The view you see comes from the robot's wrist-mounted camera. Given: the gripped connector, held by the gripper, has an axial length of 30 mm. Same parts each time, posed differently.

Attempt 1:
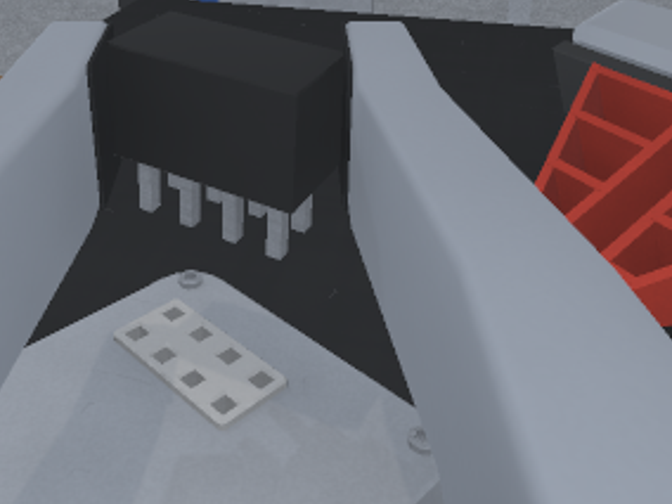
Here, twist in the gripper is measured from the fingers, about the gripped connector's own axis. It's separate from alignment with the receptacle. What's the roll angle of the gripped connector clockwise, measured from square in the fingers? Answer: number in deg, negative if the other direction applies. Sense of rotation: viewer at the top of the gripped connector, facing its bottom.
28
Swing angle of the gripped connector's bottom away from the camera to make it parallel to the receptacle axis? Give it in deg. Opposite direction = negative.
-4
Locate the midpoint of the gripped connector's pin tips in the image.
(224, 216)
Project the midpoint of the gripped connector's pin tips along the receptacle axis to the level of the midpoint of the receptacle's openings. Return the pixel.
(227, 351)
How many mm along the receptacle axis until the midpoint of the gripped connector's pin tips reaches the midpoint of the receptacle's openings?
26 mm

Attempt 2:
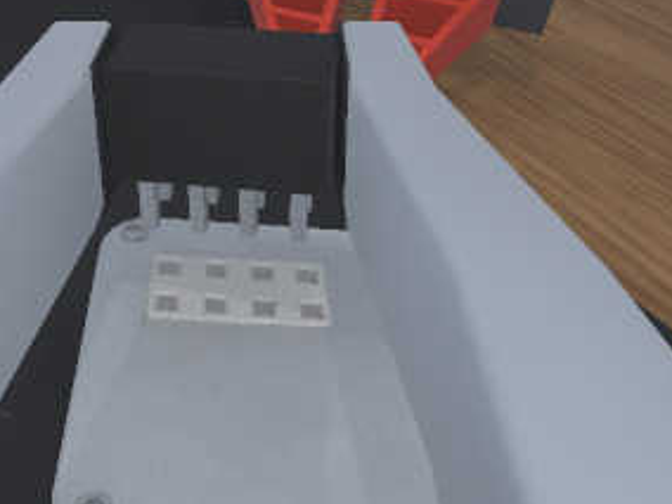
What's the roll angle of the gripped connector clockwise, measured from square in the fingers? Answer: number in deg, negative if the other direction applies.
8
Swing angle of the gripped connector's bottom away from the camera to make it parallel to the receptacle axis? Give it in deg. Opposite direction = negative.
3
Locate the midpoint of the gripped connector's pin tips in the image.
(229, 215)
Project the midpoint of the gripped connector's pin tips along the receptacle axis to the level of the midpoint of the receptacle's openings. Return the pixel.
(220, 275)
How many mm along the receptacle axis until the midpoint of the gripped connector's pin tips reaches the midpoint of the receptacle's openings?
13 mm

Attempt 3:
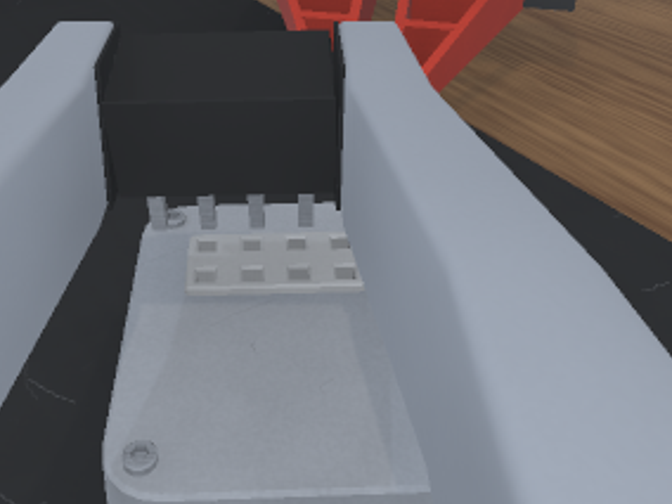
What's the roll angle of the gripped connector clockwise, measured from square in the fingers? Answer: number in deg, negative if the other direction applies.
0
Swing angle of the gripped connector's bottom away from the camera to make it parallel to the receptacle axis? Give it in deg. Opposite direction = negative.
-11
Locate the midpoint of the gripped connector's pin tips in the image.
(234, 205)
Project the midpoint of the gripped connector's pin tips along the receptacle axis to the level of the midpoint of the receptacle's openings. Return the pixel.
(235, 260)
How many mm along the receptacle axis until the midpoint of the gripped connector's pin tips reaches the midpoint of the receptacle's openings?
11 mm

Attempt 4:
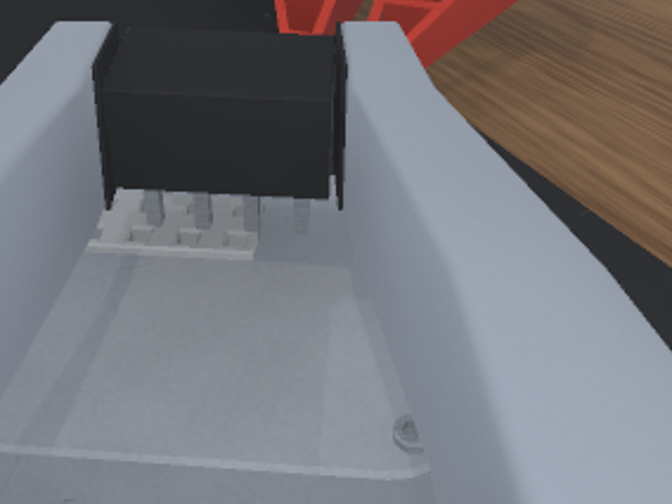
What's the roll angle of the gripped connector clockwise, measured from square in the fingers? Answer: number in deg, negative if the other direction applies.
5
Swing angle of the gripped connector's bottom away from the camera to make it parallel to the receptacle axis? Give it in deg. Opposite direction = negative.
-9
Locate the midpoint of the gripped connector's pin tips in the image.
(231, 207)
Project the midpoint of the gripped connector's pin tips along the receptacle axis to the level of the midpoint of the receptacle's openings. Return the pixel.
(232, 216)
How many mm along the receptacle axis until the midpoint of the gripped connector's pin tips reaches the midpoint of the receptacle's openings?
2 mm

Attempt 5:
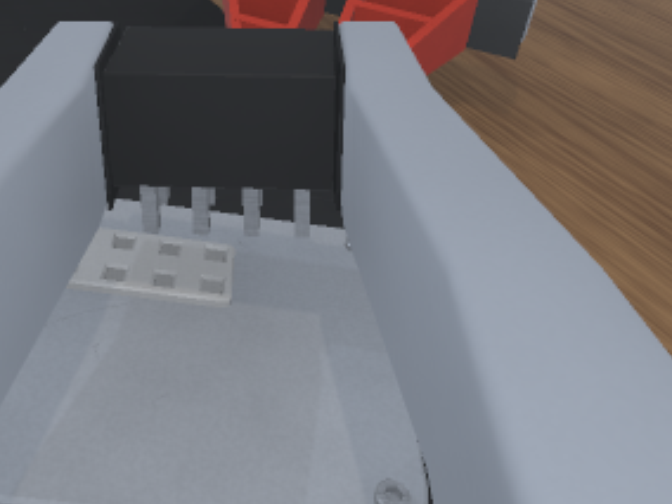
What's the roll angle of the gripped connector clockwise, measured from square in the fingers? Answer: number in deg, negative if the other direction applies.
2
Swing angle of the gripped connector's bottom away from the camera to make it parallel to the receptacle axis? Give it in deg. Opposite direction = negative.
0
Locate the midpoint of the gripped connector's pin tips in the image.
(229, 215)
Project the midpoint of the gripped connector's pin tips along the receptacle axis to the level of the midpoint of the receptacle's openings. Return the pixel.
(220, 270)
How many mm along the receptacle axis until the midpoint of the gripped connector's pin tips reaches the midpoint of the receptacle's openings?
11 mm

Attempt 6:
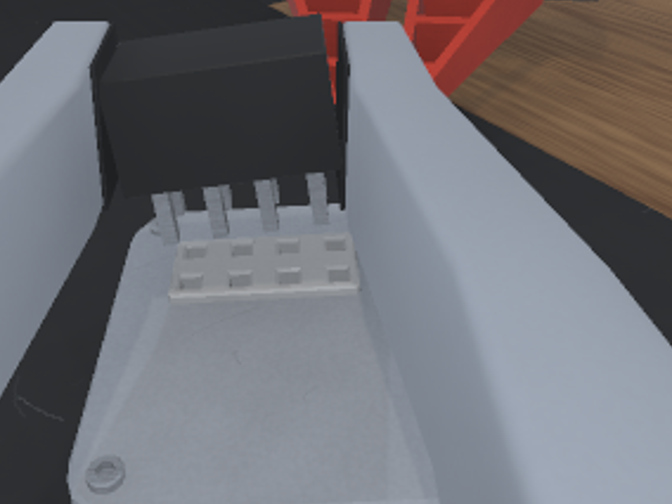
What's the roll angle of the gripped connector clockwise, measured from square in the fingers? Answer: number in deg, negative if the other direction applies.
0
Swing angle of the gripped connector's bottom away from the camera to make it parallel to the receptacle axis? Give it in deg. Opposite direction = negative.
2
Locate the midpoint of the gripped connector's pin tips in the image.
(247, 216)
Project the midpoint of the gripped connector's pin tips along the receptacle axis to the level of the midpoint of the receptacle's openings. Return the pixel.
(251, 262)
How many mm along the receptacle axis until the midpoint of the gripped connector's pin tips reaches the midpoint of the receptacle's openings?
9 mm
